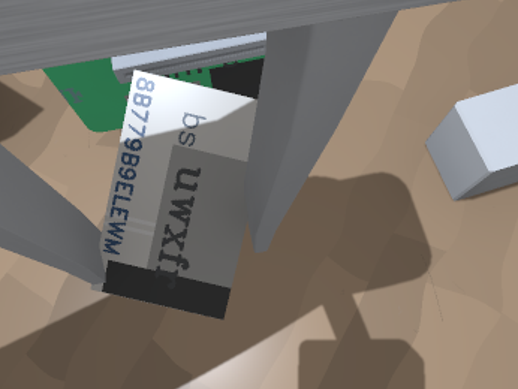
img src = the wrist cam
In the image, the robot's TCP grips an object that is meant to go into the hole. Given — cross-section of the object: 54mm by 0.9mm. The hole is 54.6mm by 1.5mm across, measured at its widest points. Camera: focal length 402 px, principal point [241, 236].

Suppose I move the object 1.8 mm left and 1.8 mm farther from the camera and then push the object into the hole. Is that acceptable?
Not yet. Tilt the object's rear end 25° right and 23° closer to the camera, pivoting on its tip. Roll it 3° counterclockwise, as seen from its rear end. Then make that move, and slide it straight in.
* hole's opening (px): [195, 61]
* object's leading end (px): [205, 86]
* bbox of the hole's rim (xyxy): [127, 46, 261, 76]
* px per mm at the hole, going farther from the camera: 1.8
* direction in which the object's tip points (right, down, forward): [0.23, -0.97, -0.11]
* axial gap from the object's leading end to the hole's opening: 13.5 mm
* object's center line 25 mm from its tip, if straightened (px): [217, 145]
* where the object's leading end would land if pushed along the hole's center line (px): [198, 57]
